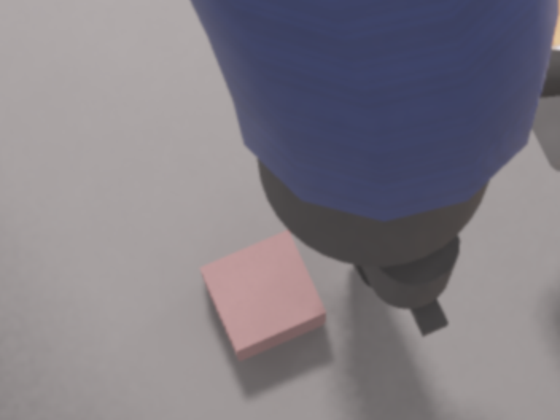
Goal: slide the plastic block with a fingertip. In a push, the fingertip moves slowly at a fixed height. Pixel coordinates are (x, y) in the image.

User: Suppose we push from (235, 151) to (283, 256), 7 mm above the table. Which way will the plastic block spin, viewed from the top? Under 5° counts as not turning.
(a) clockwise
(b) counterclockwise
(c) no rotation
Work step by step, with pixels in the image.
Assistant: In the image, it goes mostly down.
The center of mass is at (263, 296).
The push's line passes right of the center of mass.
Pushing down, right of the center of mass, turns it clockwise.
Answer: a
